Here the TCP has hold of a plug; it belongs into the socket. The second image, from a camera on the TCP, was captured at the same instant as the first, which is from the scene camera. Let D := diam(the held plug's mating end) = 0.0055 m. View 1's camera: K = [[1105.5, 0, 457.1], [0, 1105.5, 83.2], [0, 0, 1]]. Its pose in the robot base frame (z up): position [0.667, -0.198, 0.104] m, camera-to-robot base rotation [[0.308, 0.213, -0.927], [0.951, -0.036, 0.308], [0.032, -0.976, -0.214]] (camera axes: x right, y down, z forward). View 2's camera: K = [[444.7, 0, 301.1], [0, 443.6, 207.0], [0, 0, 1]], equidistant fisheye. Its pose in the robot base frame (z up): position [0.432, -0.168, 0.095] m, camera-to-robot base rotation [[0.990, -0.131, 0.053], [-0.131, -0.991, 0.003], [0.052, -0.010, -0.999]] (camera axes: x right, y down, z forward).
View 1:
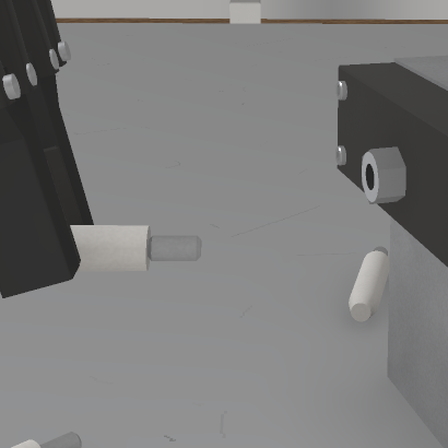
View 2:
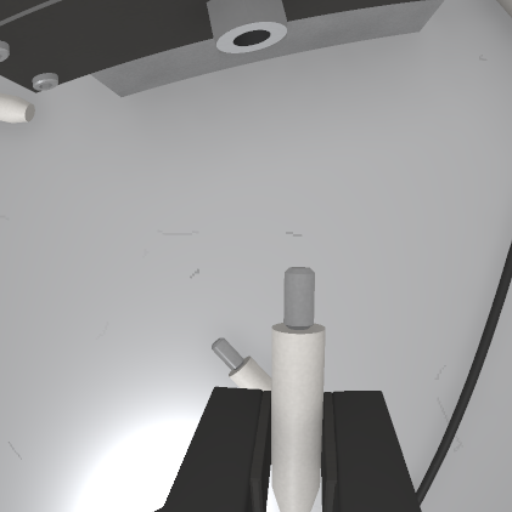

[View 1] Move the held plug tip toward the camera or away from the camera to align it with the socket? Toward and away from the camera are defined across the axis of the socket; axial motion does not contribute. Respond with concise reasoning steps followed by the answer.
View 1: tip at [200, 248], socket at [370, 176]
View 2: tip at [299, 267], socket at [251, 38]
Let g be the gap along the axis, d the offset away from view 1's camera, and s the offset downward in view 1
s ≈ 11.7 mm
In view 1 it looks 37.8 mm out along the axis: 0.95 g + 0.32 d - 0.01 s = 37.8
In view 2 it looks -1.2 mm across the axis (right is positive): -0.95 d + 0.31 s = -1.2
Solving: g = 38.2 mm, d = 5.1 mm
Final answer: Toward

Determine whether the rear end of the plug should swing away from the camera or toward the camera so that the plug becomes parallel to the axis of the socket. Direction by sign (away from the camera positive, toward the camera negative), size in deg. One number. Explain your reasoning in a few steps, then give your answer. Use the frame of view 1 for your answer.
If it were straight, the plug would be seen about 80° from end-on
It's seen about 93° from end-on
Its rear end leans 93 - 80 = 13° away from the camera, so its tip points toward the camera
Final answer: -13
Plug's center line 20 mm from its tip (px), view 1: [104, 248]
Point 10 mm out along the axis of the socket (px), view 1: [327, 181]
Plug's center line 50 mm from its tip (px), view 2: [295, 503]
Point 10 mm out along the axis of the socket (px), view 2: [265, 96]
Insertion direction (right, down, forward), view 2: [-0.23, -0.97, 0.00]
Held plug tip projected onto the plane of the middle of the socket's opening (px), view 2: [251, 64]
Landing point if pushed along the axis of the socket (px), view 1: [368, 228]

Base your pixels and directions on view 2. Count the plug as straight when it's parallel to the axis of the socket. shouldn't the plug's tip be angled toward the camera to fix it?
yes

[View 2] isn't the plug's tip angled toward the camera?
no
